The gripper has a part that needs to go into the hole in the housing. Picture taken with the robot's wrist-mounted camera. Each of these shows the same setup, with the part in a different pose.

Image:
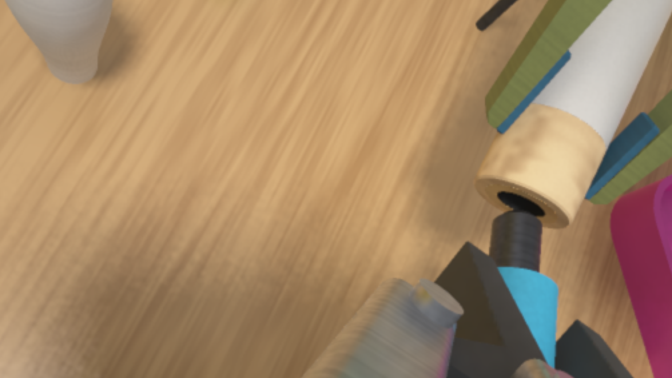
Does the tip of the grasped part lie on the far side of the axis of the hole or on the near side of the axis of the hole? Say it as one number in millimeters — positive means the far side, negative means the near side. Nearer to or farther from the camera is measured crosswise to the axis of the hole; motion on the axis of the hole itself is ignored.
-1

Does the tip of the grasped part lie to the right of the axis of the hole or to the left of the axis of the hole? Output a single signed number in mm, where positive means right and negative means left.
1

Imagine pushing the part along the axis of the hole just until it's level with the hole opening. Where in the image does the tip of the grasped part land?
(524, 203)

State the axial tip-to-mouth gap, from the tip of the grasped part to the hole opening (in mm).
3 mm

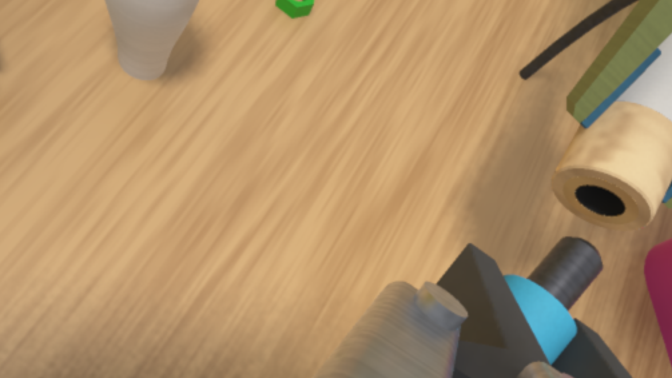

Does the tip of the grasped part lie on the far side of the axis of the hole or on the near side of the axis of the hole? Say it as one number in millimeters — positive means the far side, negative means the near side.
-2

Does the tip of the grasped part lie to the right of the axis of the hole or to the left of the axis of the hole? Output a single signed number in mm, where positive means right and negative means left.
2

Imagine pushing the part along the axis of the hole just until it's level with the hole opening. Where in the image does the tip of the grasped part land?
(610, 199)

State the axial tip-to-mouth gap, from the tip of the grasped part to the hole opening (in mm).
11 mm

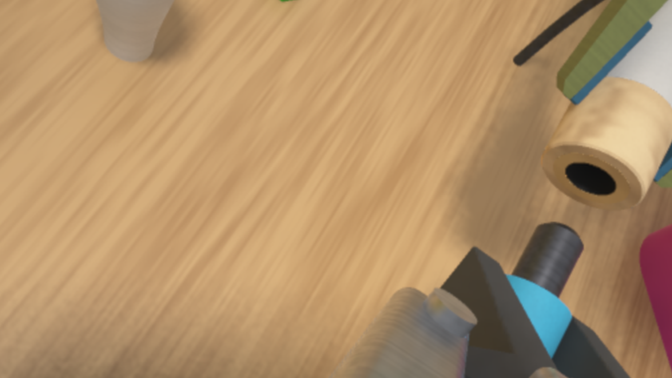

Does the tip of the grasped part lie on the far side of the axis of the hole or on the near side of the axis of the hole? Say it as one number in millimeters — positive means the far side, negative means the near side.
0

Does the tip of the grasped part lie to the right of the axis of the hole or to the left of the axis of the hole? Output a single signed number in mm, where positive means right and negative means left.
0

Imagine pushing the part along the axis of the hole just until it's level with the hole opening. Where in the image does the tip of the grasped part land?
(590, 179)

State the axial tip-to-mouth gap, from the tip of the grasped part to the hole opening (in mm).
12 mm

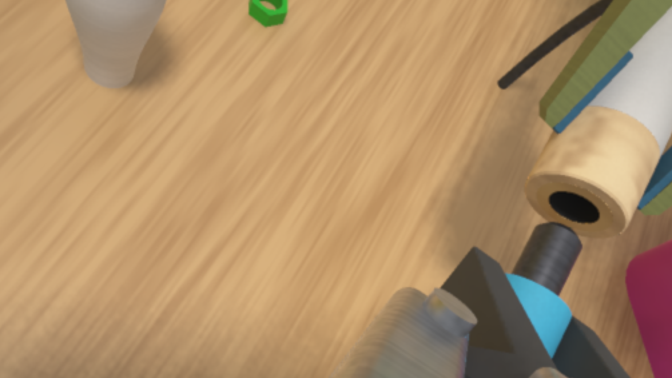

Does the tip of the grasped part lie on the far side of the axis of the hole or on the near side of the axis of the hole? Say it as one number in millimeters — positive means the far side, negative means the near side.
0

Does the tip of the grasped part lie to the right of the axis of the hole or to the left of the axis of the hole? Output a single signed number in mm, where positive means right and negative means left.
0

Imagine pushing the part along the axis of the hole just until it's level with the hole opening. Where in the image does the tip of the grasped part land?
(573, 207)

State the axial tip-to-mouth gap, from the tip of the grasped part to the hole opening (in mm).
6 mm

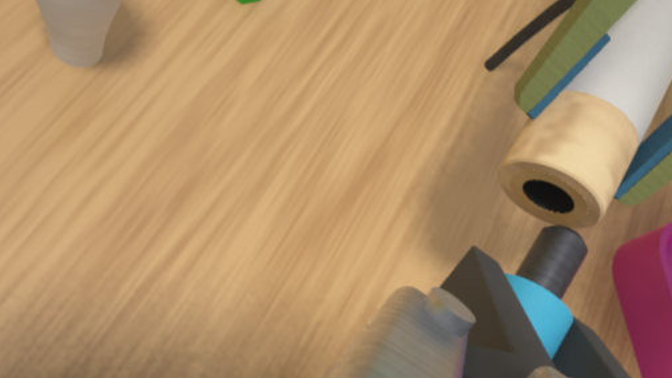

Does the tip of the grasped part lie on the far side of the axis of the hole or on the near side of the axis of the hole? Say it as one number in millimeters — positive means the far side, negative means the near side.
4

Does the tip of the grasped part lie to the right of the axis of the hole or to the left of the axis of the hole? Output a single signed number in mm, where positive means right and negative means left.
6

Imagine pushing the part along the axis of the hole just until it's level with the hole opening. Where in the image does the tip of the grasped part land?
(574, 221)

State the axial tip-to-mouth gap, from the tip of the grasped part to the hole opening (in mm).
3 mm

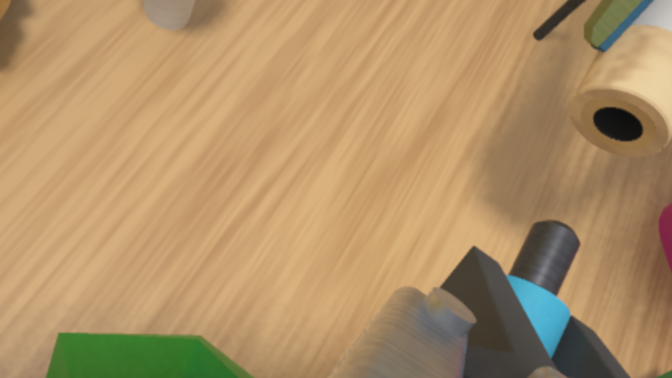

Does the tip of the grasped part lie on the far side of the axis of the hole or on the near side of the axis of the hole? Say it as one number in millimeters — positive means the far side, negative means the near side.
-2

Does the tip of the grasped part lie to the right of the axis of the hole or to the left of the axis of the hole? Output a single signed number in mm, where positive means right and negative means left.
-1

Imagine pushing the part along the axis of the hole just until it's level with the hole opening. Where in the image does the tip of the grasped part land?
(616, 118)

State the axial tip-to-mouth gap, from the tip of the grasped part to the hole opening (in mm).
26 mm

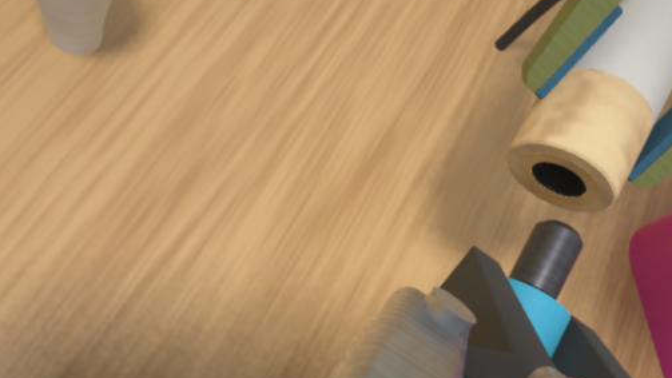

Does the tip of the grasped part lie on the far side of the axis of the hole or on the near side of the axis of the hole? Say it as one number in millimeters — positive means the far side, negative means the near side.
7

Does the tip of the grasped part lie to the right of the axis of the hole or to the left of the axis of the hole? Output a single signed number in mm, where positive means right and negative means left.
4

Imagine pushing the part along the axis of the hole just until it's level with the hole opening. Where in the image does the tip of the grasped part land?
(572, 208)

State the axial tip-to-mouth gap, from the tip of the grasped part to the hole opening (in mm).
5 mm

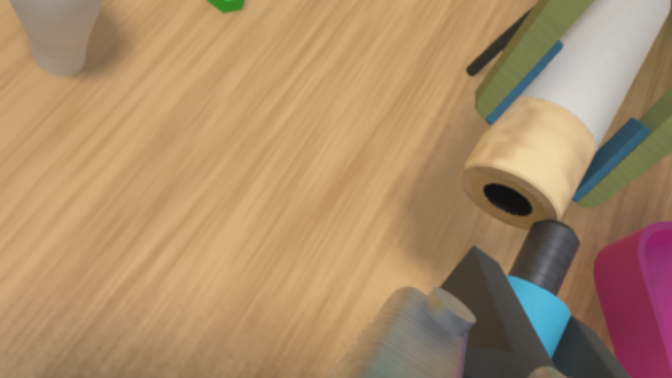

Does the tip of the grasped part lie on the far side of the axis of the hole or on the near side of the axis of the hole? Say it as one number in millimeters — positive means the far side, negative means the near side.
1

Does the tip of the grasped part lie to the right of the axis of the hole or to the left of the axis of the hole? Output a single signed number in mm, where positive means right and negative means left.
10

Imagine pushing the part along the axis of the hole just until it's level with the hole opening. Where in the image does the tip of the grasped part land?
(559, 227)

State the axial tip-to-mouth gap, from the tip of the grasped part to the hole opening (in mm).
0 mm
